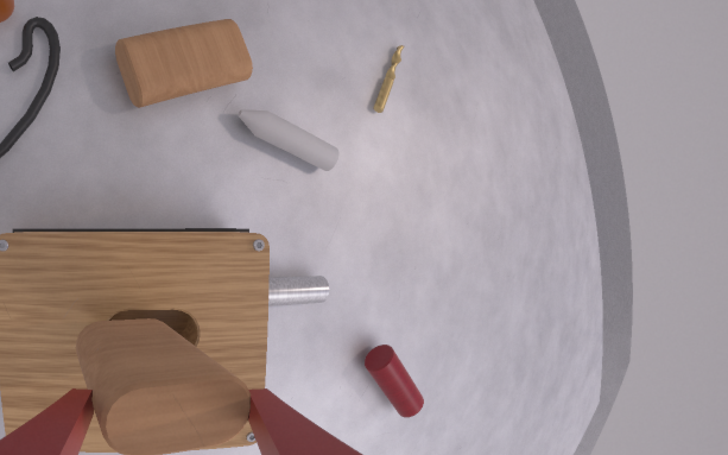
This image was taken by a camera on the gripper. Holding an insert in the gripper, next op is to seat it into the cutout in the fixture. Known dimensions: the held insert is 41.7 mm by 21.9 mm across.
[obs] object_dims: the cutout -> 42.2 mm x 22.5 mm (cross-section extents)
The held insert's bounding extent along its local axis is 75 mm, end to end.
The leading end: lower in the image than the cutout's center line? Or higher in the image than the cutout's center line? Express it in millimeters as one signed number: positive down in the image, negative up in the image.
1

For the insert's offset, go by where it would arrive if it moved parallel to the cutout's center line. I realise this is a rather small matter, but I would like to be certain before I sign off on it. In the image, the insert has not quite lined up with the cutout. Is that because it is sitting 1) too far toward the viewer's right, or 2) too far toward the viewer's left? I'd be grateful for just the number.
2

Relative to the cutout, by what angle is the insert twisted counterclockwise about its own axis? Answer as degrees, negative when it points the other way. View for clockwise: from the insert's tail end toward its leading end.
0.0

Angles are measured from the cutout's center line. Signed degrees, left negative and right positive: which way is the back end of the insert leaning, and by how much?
+11.8°

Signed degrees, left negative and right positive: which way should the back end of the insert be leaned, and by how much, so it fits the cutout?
-11.8°

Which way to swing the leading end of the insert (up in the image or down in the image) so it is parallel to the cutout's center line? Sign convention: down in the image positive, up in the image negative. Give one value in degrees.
-0.1
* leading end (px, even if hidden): [125, 344]
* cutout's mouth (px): [151, 334]
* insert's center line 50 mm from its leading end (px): [156, 385]

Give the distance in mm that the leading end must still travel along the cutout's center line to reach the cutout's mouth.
Unclear from nearly end-on: probably 0 to 20 mm. A side view would help.
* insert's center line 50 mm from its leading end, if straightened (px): [123, 387]
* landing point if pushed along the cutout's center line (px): [125, 336]
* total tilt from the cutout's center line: 11.8°
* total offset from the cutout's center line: 12 mm
